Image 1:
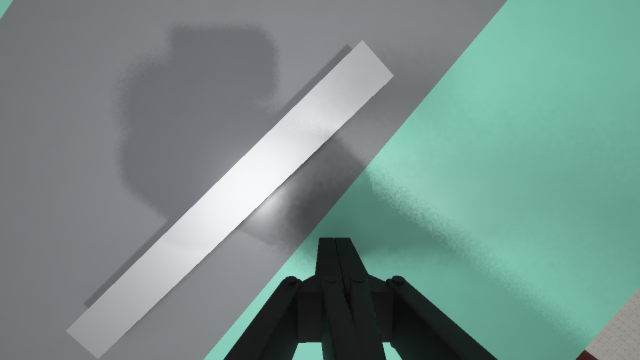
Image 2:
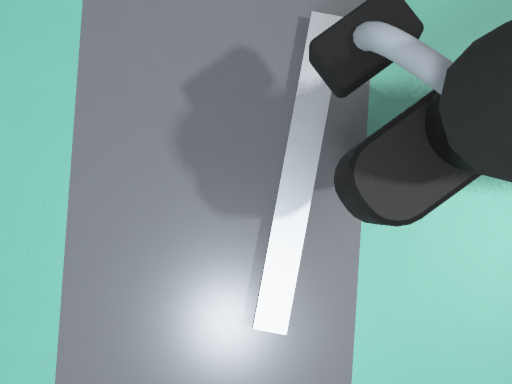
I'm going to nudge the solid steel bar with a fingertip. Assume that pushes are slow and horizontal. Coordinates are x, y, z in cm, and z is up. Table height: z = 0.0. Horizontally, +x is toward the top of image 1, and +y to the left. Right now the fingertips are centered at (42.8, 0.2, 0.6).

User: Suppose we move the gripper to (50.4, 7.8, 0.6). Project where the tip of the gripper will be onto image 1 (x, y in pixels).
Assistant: (202, 125)

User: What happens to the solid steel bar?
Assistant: It slides, and turns counterclockwise by about 30° (seen from above).

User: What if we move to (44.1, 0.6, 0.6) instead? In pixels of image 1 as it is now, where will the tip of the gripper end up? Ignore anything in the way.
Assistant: (327, 232)

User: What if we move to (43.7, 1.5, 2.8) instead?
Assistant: (311, 254)

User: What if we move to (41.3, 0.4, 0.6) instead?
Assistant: (330, 276)
